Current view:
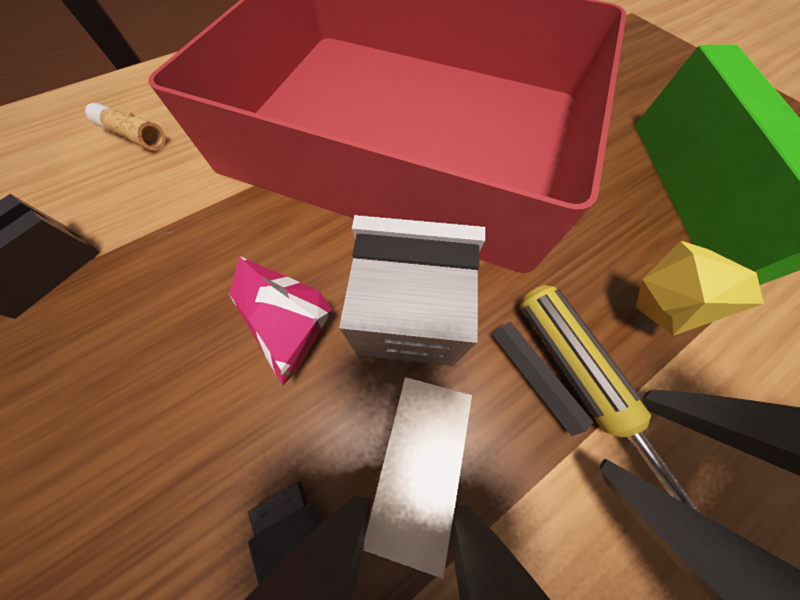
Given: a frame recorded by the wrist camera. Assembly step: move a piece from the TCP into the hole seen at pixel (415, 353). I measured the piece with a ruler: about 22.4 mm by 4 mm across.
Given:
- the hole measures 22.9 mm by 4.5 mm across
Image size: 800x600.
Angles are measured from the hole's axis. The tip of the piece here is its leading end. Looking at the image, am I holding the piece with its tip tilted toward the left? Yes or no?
No
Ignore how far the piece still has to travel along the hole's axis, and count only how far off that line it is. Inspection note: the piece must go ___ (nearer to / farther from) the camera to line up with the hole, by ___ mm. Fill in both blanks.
Farther from, 10.5 mm
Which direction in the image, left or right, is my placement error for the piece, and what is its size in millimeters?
Right, 8.9 mm
